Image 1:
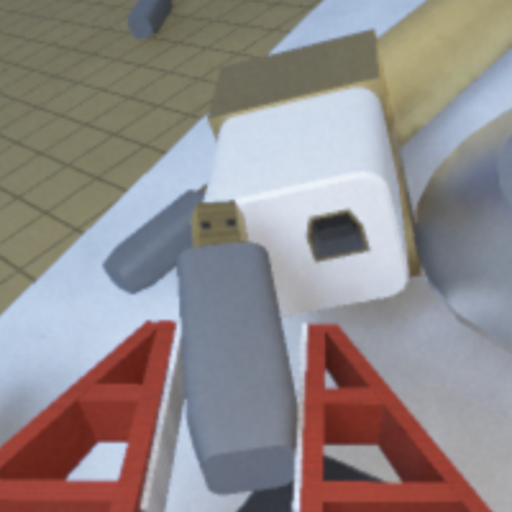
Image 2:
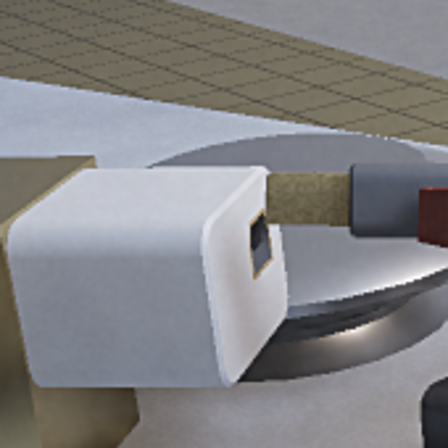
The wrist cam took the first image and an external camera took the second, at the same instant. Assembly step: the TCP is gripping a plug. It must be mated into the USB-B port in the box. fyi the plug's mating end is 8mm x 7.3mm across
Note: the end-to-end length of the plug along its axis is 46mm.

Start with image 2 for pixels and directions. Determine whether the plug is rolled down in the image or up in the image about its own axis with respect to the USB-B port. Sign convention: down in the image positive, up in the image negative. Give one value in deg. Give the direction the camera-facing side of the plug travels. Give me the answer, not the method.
-16
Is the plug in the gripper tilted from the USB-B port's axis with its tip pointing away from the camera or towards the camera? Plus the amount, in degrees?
towards, 11 deg
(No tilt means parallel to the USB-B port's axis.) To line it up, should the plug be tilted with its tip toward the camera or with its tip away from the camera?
Tilt it 11° with its tip away from the camera.
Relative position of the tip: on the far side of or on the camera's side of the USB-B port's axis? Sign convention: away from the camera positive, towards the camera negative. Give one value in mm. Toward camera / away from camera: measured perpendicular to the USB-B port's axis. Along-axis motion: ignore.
-18.5
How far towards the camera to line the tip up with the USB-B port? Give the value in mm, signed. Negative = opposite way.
-18.5
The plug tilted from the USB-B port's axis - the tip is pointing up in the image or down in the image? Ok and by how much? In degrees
up, 1 deg
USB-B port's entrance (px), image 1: [335, 235]
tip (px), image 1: [218, 220]
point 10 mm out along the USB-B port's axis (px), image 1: [335, 272]
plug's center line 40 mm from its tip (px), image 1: [245, 431]
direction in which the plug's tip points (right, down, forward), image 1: [-0.21, -0.76, 0.62]
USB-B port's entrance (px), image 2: [259, 242]
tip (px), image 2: [269, 198]
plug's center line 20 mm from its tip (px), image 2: [408, 199]
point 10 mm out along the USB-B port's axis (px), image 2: [321, 242]
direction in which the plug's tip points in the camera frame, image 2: [-1.00, -0.01, -0.09]
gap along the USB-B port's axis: 7.9 mm
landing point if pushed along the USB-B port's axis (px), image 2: [216, 198]
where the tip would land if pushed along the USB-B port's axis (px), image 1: [224, 191]
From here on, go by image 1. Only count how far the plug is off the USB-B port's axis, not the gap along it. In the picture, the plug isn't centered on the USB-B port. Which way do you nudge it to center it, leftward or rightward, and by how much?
Rightward, 18.8 mm
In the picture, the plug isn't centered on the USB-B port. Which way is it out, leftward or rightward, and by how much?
Leftward, 18.8 mm
